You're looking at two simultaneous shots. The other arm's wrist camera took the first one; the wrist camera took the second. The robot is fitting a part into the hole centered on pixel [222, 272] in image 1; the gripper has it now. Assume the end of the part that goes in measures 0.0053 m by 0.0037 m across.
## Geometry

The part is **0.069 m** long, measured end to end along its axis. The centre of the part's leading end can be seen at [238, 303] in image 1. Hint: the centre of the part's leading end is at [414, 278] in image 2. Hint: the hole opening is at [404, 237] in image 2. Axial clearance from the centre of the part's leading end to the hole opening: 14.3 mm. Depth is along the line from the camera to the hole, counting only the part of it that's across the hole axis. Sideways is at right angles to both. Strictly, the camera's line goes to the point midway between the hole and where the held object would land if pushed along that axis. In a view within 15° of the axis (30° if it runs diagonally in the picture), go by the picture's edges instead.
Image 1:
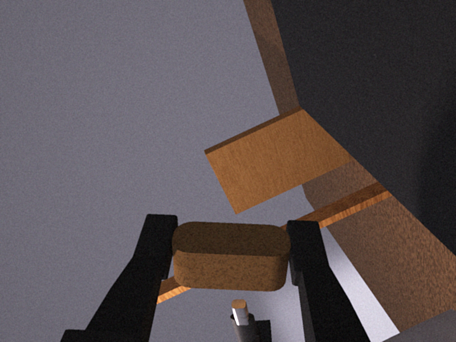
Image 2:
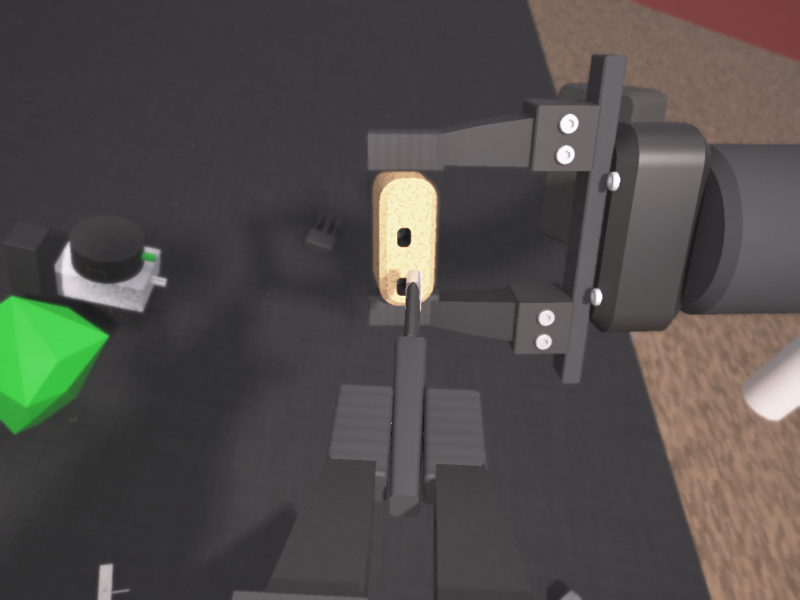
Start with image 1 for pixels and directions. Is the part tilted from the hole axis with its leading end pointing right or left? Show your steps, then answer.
Leading end at [238, 303]
20 mm back along its center line: [245, 330]
If it were straight, that would be at [236, 340]
The difference has a component of 9.4 px right
At about 2.59 px/mm, that's 9.4 / 2.59 = 3.6 mm
Its back end leans asin(3.6 / 20) = 10° that way, so its leading end points left
So: Left

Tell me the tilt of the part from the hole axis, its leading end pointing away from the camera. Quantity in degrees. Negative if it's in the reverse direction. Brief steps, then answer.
Leading end at [238, 303]
20 mm back along its center line: [245, 330]
If it were straight, that would be at [236, 340]
The difference has a component of 9.3 px away from the camera
At about 2.28 px/mm, that's 9.3 / 2.28 = 4.1 mm
Its back end leans asin(4.1 / 20) = 12° that way, so its leading end points towards the camera
So: -12

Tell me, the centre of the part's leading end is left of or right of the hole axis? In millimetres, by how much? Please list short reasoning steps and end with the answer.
Leading end at [238, 303], hole at [222, 272]
Gap along the axis ≈ 14.3 mm
Pushed straight in, it lands at [240, 273]
Its miss has a component of 18.2 px right
Scale that way ≈ 2.98 px/mm
Offset = 18.2 / 2.98 = 6.1 mm
So: Right, 6.1 mm

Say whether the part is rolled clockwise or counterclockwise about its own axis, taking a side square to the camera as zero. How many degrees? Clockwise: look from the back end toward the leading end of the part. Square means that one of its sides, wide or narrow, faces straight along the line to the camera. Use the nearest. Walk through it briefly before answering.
Across its leading end, its midline runs from [231, 304] to [246, 303]
Square to the camera, that would run from [231, 306] to [245, 301]
So it's rolled about 17° counterclockwise
So: Counterclockwise, 17°

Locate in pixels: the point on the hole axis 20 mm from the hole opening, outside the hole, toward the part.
[221, 313]

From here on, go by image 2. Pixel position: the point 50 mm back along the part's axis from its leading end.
[408, 420]

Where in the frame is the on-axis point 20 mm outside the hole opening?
[418, 263]

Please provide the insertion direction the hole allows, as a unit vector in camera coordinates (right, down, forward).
[-0.17, -0.40, 0.90]

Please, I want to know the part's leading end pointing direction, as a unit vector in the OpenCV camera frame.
[0.04, -0.56, 0.83]

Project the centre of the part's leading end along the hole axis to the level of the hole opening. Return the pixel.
[404, 258]

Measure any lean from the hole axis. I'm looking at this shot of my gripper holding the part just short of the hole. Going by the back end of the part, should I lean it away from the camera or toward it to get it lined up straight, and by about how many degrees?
Toward the camera, 4°

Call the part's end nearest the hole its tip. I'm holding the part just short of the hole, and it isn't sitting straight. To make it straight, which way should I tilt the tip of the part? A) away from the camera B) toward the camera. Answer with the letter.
A

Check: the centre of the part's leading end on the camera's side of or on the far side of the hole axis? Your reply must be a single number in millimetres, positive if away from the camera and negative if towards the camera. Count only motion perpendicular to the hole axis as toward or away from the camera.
5.5
